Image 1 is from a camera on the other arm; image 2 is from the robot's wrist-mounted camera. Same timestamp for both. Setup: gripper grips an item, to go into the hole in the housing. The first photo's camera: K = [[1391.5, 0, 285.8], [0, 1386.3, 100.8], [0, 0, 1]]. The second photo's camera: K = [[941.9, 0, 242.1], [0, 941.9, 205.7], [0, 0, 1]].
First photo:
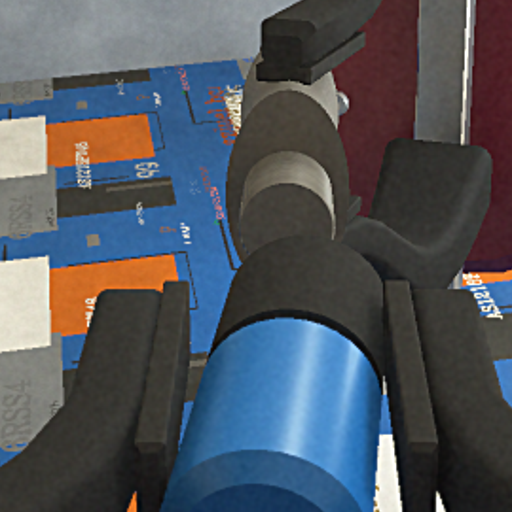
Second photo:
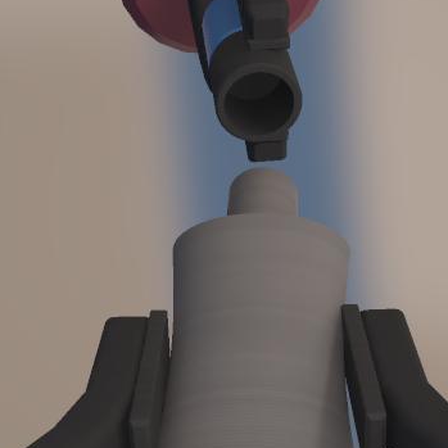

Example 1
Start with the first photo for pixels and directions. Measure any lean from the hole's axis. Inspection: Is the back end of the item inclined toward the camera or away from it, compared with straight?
The back end is inclined 9° away from the camera.
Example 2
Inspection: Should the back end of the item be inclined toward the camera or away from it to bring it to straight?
The back end should be inclined 9° toward the camera.
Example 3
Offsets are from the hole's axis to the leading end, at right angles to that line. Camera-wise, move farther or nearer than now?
Nearer
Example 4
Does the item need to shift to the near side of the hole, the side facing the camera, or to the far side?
near
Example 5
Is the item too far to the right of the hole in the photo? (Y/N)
N
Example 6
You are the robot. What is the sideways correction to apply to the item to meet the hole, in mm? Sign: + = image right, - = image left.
+3.6 mm
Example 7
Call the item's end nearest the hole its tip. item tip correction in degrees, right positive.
-4
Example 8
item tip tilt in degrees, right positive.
4
